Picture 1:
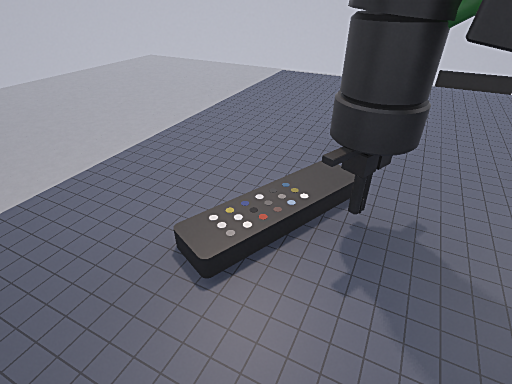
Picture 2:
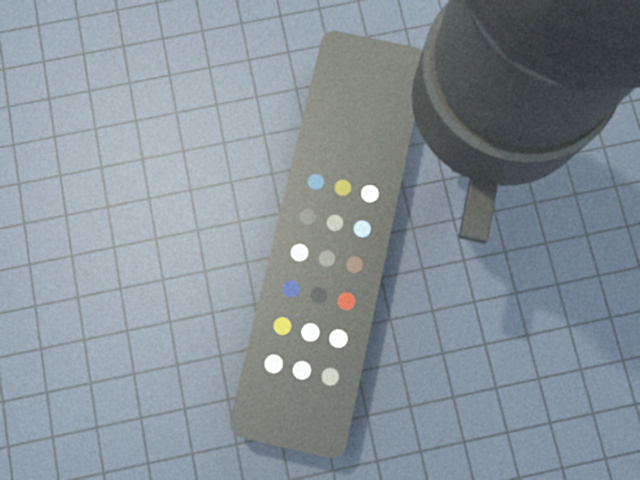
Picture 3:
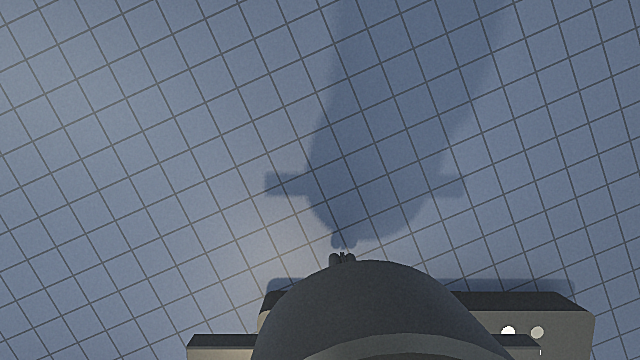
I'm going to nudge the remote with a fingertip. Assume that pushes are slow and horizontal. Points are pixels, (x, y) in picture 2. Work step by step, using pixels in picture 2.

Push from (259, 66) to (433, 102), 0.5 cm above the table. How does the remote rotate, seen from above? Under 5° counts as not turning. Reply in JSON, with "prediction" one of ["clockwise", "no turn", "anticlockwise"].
Center of mass: (332, 236)
Looking along the push, its line passes 7.3 cm left of the center of mass.
Pushing on the left turns it clockwise.
Answer: {"prediction": "clockwise"}
